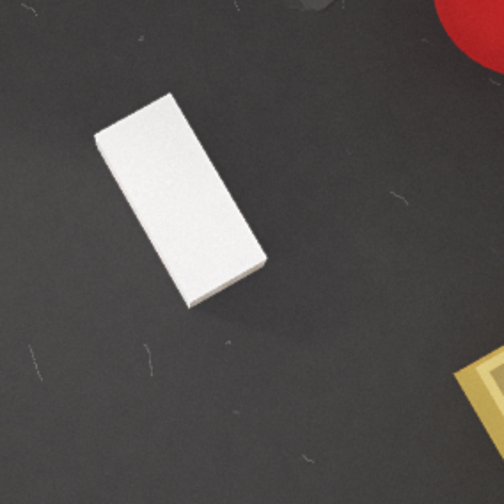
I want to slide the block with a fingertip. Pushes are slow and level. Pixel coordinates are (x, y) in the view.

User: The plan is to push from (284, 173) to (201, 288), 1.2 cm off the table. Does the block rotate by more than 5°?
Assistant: Yes.

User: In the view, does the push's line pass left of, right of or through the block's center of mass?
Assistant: Right of it

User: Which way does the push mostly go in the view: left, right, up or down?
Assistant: down
